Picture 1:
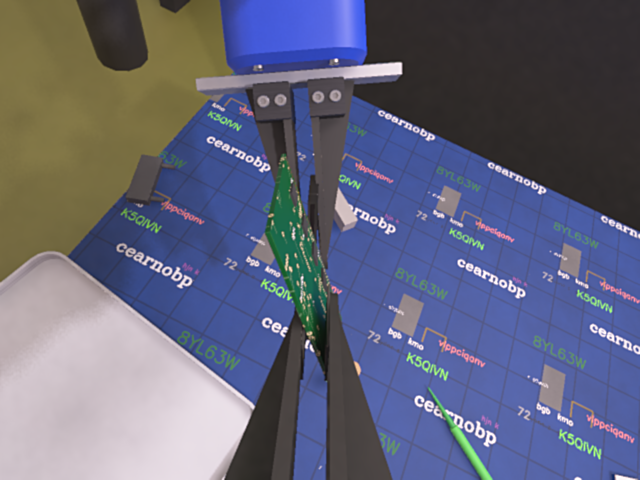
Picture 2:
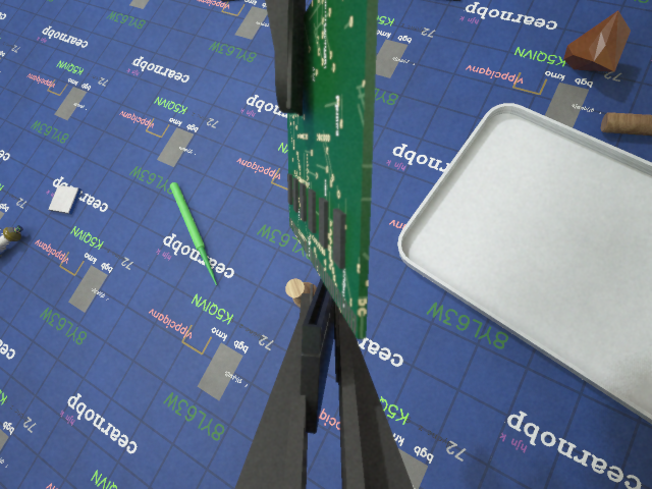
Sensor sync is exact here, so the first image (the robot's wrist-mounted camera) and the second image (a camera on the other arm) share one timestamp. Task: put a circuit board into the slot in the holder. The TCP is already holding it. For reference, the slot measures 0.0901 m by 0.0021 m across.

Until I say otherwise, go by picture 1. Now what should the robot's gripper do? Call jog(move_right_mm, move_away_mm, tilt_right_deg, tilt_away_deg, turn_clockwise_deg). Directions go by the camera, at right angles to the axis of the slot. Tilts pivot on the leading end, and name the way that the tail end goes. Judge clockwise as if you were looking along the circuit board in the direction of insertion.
jog(-1.4, 30.5, -2, 3, 18)

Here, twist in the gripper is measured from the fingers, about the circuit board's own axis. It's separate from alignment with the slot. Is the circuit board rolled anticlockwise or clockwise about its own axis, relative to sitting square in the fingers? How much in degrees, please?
18° anticlockwise
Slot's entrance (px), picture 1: (310, 279)
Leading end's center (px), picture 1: (315, 245)
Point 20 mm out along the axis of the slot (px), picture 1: (308, 306)
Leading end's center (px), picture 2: (313, 261)
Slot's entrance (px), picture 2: (329, 273)
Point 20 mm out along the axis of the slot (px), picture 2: (331, 217)
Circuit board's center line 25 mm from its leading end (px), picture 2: (313, 169)
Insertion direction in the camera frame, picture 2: [-0.04, 0.98, 0.21]
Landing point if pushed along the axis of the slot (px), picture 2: (311, 303)
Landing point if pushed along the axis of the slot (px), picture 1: (316, 230)
